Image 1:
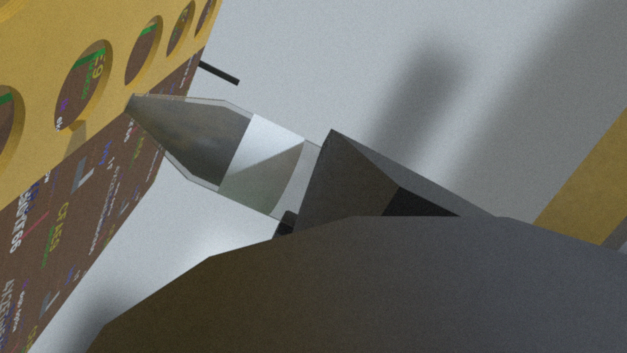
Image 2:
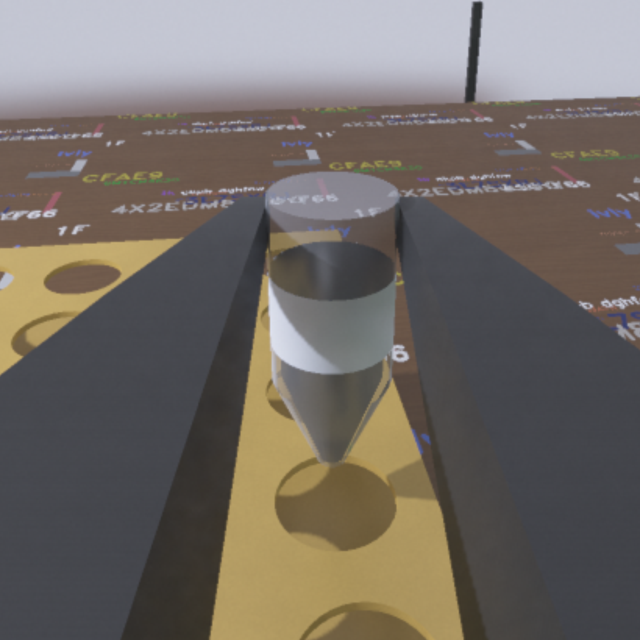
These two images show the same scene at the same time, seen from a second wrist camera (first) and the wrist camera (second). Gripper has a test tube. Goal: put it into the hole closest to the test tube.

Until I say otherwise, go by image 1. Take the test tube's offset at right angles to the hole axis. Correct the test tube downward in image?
Yes
